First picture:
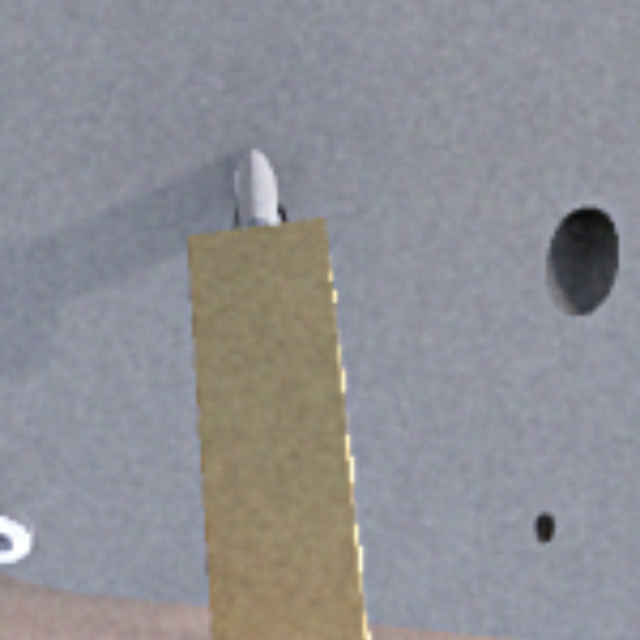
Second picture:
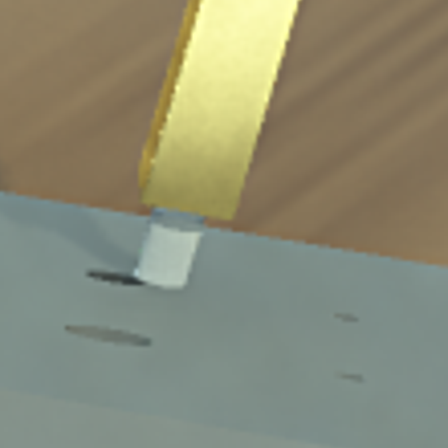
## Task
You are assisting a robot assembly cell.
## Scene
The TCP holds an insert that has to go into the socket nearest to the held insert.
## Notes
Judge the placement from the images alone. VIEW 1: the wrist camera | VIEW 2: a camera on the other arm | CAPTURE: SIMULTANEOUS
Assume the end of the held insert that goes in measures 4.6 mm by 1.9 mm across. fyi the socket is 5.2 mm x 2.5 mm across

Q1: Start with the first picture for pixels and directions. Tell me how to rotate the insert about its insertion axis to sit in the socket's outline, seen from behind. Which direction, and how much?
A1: Clockwise, 7 degrees

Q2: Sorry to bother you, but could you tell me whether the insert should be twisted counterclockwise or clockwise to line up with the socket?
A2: Clockwise

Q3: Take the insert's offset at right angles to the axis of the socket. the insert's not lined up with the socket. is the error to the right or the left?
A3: to the left

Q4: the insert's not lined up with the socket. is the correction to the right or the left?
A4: to the right

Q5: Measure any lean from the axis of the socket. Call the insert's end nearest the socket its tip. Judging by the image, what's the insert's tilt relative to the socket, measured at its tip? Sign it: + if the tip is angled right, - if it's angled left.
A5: -10°

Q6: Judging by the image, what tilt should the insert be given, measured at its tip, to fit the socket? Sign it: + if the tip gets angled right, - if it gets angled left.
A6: 10°

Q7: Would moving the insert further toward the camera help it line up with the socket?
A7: No

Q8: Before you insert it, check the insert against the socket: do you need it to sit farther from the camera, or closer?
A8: Farther

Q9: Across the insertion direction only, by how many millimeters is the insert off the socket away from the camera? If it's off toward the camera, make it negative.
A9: -4 mm

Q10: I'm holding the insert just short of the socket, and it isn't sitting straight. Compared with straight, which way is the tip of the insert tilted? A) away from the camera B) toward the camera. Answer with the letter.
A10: A
